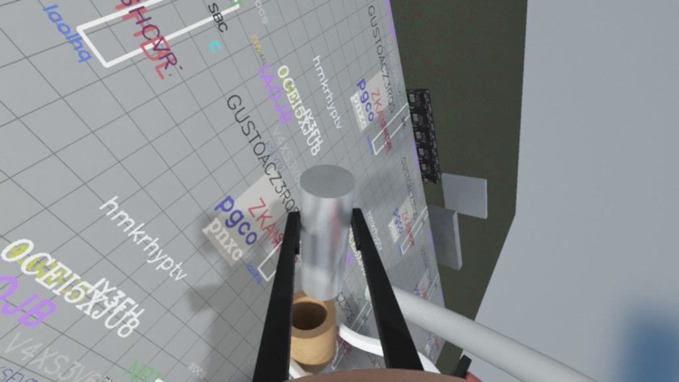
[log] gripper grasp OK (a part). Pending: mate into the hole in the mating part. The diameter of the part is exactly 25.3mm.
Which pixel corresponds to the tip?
(322,282)

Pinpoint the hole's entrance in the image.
(307,312)

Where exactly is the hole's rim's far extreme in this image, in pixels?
(307,296)

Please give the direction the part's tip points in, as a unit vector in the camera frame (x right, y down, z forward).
[-0.07, 0.78, 0.63]

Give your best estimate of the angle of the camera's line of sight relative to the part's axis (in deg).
35 deg

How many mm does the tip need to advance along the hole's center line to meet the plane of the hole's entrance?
24.2 mm

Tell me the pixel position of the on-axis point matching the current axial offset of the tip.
(305,285)

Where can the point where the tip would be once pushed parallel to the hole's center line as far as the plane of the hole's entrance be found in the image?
(322,309)

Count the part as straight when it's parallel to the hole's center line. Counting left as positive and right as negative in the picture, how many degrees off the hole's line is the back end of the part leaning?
-2°

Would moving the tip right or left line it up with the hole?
left

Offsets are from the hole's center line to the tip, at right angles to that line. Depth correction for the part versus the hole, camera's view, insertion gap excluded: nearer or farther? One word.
nearer

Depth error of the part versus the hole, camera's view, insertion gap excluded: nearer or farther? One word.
farther

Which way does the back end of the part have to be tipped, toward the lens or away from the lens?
Away from the lens

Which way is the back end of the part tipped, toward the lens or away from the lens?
Toward the lens
